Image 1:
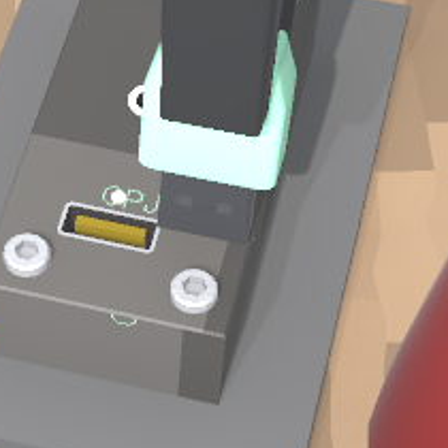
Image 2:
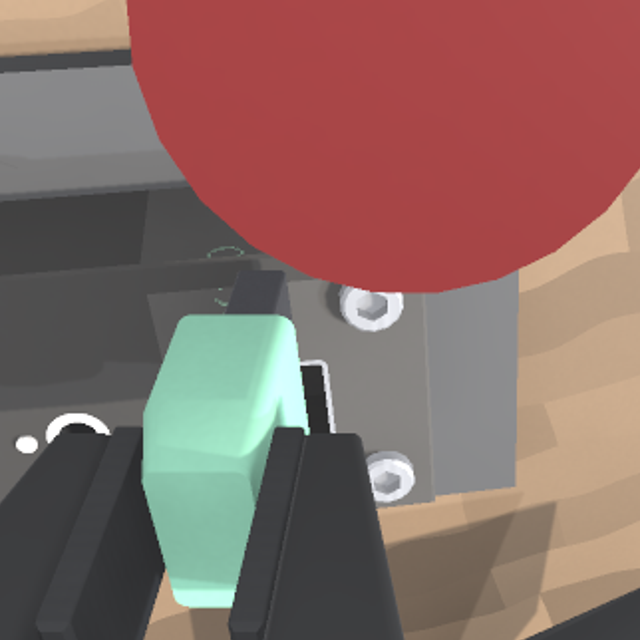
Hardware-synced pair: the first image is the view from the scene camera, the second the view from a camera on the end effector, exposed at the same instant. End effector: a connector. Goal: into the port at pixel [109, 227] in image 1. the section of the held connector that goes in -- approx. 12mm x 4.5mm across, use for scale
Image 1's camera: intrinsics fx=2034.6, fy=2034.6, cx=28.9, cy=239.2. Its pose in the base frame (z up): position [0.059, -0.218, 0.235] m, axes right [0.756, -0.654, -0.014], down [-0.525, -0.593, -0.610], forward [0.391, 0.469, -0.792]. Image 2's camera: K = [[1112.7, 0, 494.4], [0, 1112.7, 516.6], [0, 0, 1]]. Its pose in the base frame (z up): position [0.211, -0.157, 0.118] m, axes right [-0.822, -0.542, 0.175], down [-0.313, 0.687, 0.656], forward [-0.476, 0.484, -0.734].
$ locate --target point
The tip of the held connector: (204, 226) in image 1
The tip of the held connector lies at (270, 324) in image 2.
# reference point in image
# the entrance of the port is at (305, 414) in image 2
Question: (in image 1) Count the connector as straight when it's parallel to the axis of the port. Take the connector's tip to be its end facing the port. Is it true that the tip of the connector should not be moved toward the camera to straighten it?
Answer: Yes

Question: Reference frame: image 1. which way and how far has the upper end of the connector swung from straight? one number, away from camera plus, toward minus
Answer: +10°

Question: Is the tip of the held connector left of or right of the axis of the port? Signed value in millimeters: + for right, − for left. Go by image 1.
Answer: 13

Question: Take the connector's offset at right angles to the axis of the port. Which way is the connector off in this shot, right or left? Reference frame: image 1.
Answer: It's off to the right.

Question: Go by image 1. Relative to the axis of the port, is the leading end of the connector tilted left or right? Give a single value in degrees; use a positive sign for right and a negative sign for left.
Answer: -1

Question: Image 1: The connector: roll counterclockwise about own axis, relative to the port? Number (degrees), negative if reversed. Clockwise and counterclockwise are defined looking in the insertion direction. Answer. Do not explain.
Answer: 0
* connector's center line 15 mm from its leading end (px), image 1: (214, 138)
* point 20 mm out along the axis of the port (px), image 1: (111, 129)
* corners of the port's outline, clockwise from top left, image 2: (275, 368), (321, 363), (333, 456), (290, 461)
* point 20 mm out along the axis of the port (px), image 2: (316, 540)
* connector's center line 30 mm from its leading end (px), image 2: (212, 535)
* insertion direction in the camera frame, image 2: [-0.17, -0.66, 0.73]
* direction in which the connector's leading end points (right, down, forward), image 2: [0.00, -0.67, 0.74]
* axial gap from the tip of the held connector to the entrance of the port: 2 mm
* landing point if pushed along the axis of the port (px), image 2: (270, 314)
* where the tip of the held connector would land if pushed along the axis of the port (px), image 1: (203, 234)
